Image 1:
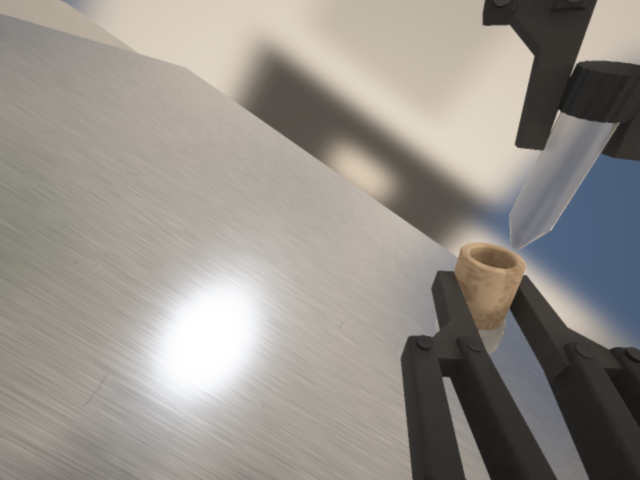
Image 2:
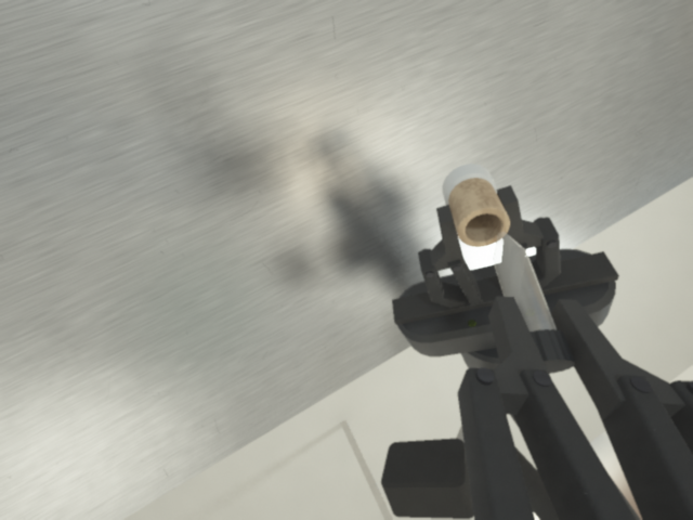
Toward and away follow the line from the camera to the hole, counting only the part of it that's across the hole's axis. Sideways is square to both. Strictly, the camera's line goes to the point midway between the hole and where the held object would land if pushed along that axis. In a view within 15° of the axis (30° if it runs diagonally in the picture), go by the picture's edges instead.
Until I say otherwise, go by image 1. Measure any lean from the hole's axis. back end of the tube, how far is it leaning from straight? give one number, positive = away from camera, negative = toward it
-12°
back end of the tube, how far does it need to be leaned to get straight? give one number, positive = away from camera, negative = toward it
+12°
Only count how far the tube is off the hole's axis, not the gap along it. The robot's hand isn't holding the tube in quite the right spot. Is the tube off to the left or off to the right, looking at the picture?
It's off to the right.
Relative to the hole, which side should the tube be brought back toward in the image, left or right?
Left
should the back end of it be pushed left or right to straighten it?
left
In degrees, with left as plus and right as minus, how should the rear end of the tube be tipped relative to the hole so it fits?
+6°
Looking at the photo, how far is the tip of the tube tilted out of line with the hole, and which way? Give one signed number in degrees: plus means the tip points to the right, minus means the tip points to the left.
-6°
